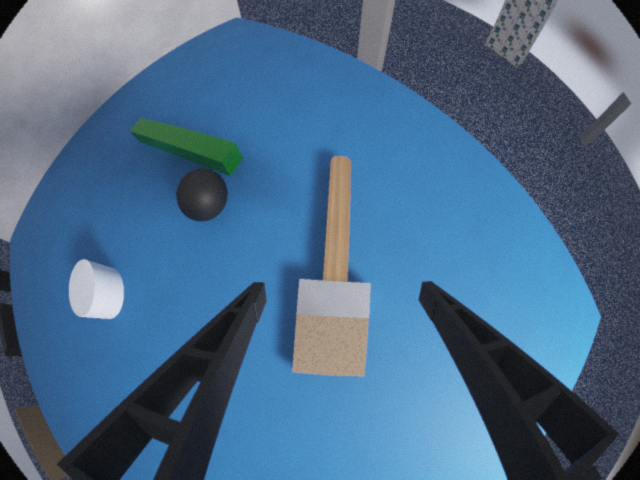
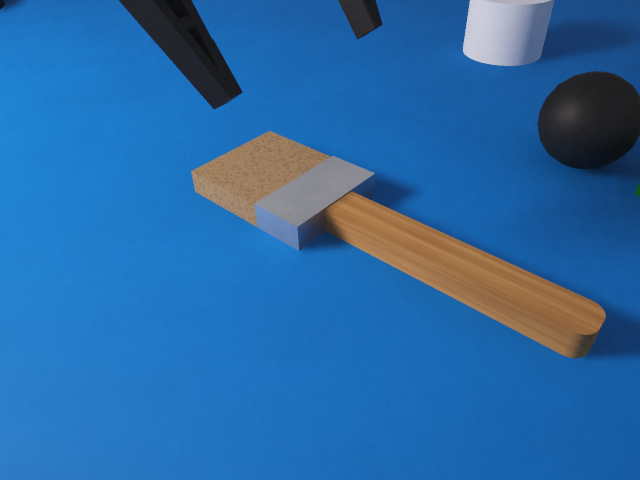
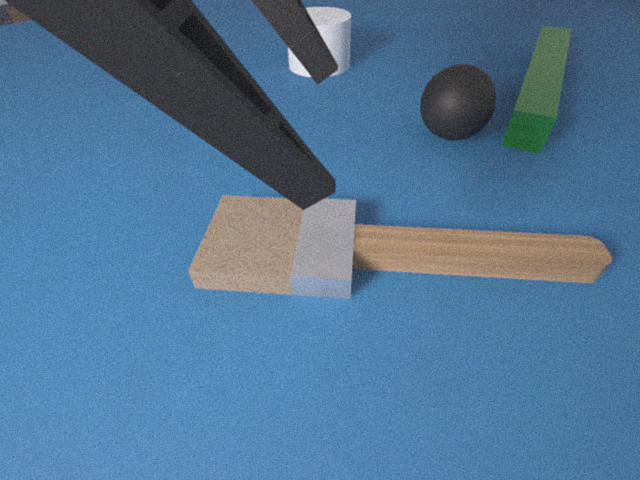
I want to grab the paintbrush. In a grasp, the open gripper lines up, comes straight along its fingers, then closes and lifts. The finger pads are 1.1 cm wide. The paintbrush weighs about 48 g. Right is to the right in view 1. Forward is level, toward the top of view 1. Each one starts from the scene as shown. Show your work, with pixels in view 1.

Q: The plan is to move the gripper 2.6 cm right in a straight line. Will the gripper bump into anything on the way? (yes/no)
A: Path of the gripper's tip: (345, 293) to (395, 290)
Height above the table: 7.1 cm to 7.1 cm
Nothing is in the way.
Answer: no

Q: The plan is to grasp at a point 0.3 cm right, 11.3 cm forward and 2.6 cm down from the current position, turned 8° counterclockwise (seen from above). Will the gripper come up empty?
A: Open fingertips: (289, 147) and (388, 139)
Their height above the table: 4.6 cm
Way in: clear.
Between the pads: nothing. They close 5.3 cm to the side of it.
Answer: Yes.

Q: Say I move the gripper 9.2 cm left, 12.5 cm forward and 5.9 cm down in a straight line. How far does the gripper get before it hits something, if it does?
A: Path of the gripper's tip: (345, 293) to (237, 159)
Height above the table: 7.1 cm to 1.2 cm
After 9.9 cm, a finger hits the ball at (210, 195).
Answer: About 9.9 cm

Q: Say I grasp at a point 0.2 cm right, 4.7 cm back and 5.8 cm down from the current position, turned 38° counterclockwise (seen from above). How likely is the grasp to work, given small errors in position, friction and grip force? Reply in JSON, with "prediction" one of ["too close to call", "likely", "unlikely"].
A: Open fingertips: (298, 390) and (383, 329)
Their height above the table: 1.3 cm
Way in: clear.
The fingers overlap it by 0.2 cm from their tips.
They meet a corner or a slope.
That's too steep for friction to hold.
Answer: {"prediction": "unlikely"}

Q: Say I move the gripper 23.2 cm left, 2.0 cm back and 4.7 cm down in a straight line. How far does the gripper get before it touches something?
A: Path of the gripper's tip: (345, 293) to (99, 300)
Height above the table: 7.1 cm to 2.5 cm
After 17.8 cm, a finger hits the plastic cylinder at (93, 295).
Answer: About 17.8 cm

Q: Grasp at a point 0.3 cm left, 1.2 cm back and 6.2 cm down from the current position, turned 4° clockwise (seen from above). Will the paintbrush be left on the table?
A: Open fingertips: (281, 310) and (384, 316)
Their height above the table: 1.0 cm
Way in: clear.
The fingers overlap it by 0.7 cm from their tips.
Width at the pads: 5.2 cm
Once gripped, the pads press on it head-on.
Weight: about 48 g
Center of mass: (334, 283)
The pads can hold that.
Answer: No.
